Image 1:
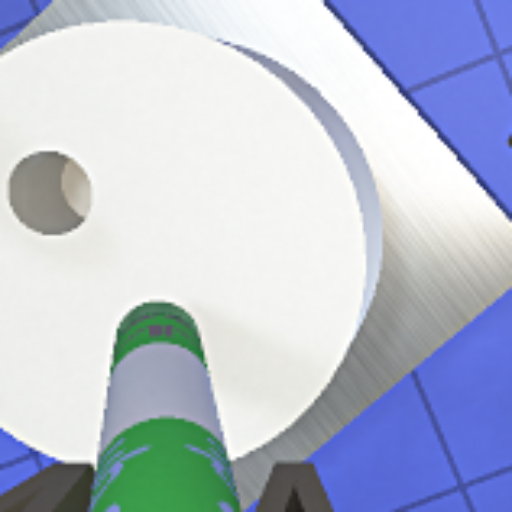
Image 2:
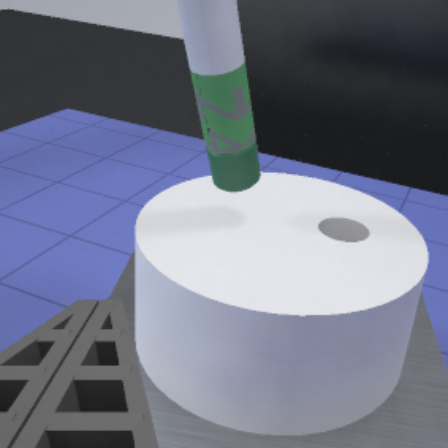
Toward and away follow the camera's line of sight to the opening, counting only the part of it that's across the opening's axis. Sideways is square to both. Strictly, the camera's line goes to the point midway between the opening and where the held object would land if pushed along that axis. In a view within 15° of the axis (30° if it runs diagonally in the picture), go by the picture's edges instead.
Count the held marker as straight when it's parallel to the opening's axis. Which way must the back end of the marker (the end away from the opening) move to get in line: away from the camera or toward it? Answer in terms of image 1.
Away from the camera
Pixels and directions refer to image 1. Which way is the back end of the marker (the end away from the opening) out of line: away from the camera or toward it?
Toward it
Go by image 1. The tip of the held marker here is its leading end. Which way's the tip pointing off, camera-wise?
Away from the camera.
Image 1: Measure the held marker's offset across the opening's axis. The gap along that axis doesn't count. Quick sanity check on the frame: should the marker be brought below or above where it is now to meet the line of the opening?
Above
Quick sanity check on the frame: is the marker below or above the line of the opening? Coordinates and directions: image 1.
Below
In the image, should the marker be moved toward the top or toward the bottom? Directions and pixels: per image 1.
Top
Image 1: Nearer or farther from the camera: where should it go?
farther
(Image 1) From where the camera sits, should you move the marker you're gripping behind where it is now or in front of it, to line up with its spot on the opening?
Behind
